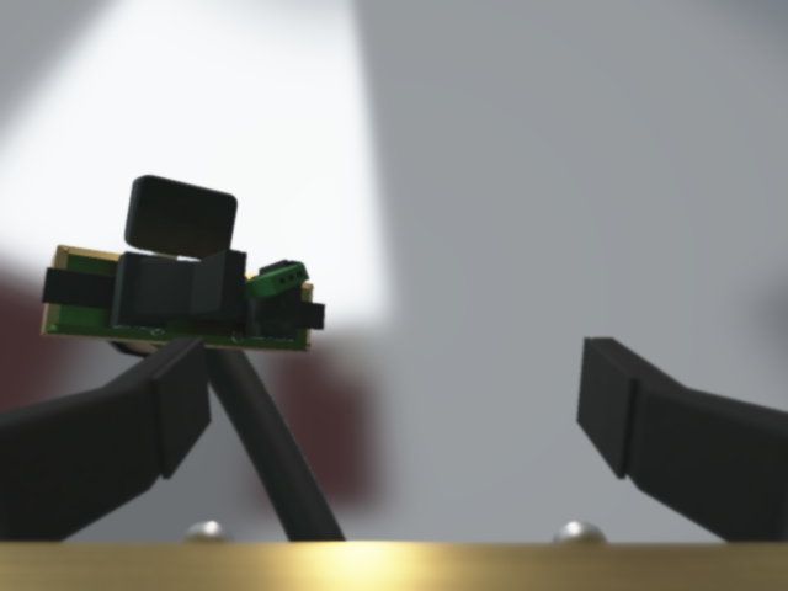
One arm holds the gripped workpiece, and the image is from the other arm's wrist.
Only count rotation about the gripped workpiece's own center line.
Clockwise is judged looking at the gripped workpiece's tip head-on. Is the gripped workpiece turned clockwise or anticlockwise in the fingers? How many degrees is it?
28° anticlockwise
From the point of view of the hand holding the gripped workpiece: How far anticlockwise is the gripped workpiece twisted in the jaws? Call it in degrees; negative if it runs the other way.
-28
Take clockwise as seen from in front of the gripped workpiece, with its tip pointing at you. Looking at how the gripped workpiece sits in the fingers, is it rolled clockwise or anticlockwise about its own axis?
Anticlockwise
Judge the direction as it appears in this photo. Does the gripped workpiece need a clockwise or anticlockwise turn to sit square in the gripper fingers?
Clockwise
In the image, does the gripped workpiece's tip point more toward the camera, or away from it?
Toward
